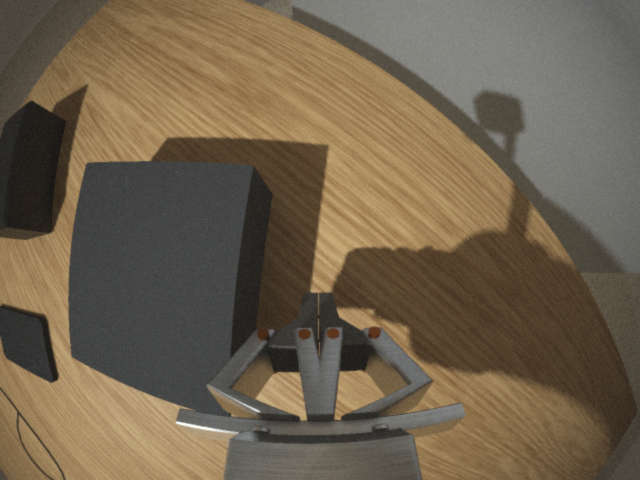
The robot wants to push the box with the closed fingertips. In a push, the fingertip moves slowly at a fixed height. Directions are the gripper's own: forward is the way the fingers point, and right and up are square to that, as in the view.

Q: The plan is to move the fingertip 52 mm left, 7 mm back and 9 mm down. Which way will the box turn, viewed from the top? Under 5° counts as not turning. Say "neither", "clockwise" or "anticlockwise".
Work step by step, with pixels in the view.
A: The push goes from (318, 307) to (212, 329).
In the view, it goes mostly left.
The center of mass is at (160, 278). Projected to the push's height, it's at (150, 278).
The push's line passes below the center of mass.
Pushing left, below the center of mass, turns it clockwise.
Answer: clockwise

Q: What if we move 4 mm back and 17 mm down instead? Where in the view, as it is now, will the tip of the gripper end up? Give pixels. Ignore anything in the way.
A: (318, 337)

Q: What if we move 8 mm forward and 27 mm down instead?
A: (318, 330)
